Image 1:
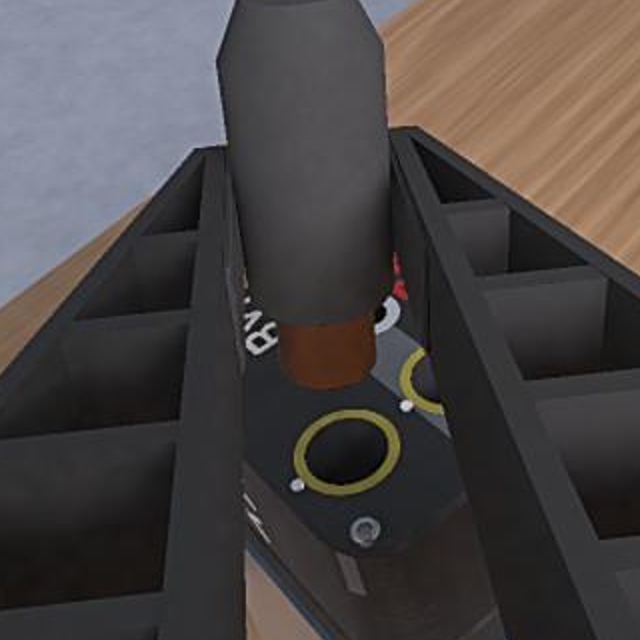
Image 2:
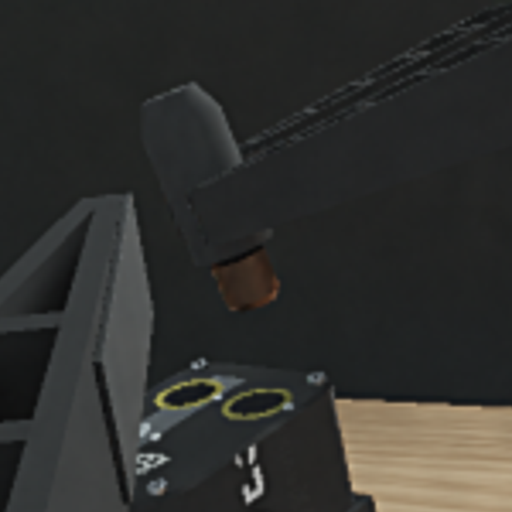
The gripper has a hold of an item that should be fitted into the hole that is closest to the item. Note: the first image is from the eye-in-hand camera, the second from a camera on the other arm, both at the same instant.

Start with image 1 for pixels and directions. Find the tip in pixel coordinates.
[329, 370]
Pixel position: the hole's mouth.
[346, 450]
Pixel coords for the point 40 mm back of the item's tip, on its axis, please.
[303, 95]
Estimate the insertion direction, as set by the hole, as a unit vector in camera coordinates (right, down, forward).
[0.20, 0.73, 0.65]
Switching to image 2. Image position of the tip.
[256, 303]
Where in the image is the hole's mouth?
[257, 403]
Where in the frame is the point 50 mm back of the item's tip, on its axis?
[172, 102]
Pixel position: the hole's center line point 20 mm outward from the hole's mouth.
[240, 326]
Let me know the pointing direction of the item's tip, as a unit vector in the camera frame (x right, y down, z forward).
[0.36, 0.88, 0.30]
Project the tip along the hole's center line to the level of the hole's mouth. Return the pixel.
[276, 394]
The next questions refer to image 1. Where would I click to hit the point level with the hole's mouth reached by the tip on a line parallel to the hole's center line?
[360, 476]
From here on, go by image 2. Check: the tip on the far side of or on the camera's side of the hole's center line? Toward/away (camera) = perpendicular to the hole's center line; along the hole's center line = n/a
Far side
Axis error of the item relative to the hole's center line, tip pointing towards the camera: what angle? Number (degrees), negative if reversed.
6
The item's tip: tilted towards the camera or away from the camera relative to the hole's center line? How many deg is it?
Towards, 6°
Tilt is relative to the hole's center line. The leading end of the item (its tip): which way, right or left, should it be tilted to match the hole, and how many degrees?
Left, 10°
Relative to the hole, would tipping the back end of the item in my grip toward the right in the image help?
Yes
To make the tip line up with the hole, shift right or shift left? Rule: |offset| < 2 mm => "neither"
Left
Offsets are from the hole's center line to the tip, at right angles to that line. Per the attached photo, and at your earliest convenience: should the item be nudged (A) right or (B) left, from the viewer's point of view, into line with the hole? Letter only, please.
B
